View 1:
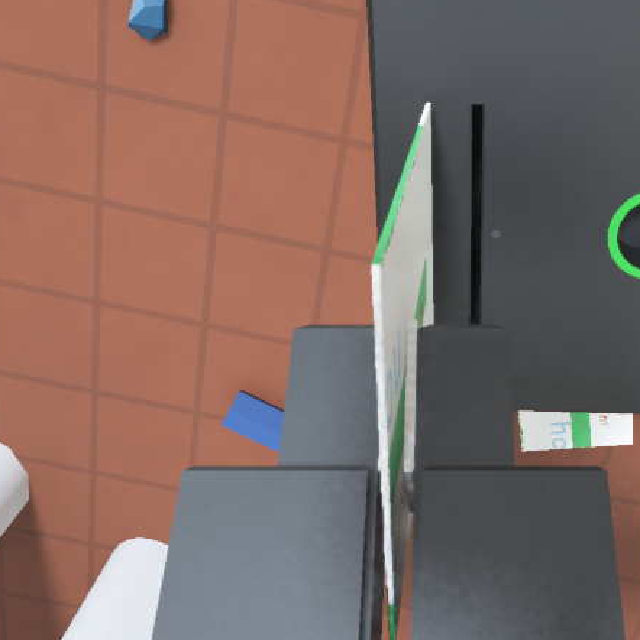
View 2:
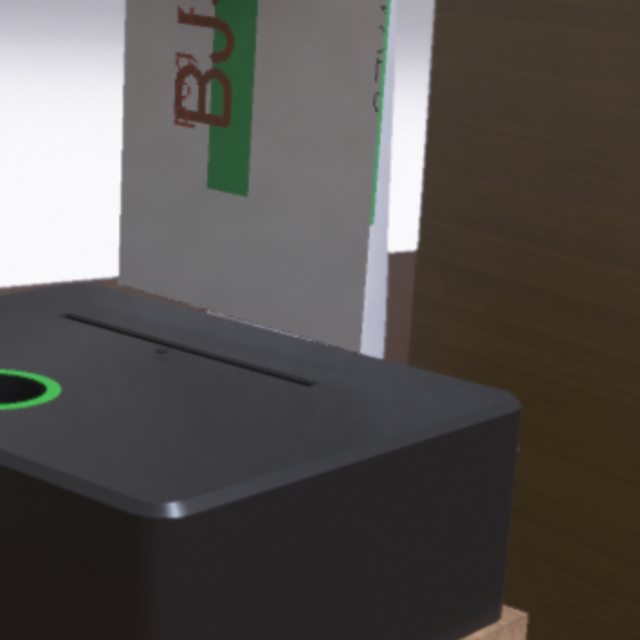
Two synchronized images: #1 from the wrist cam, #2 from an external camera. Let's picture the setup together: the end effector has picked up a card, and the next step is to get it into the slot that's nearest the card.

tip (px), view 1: [430, 229]
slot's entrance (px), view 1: [475, 232]
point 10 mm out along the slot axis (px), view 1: [474, 250]
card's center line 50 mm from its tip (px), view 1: [410, 337]
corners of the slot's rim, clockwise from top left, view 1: [471, 106], [482, 107], [479, 342], [469, 342]
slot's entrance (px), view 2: [181, 347]
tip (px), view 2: [233, 317]
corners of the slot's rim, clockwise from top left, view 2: [61, 316], [71, 314], [316, 383], [307, 385]
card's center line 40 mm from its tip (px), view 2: [246, 67]
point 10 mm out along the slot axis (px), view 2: [183, 286]
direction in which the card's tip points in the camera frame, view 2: [-0.07, 0.95, 0.31]
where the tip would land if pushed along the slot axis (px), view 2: [232, 341]
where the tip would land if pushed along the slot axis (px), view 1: [431, 223]
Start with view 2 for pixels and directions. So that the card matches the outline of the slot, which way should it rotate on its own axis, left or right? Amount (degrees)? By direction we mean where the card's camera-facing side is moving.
0°
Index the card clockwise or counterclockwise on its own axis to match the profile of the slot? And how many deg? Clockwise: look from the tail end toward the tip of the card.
0°
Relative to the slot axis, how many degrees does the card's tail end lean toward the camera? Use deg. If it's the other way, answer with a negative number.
1
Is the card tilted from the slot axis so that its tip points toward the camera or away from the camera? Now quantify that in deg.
away, 1°
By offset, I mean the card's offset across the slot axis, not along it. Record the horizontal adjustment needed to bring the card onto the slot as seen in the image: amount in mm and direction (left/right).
8.2 mm left
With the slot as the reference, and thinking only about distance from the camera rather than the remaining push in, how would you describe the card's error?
Further from the camera than the target
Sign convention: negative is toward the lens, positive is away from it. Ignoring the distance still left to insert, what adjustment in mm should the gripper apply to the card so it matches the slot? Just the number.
-5.6
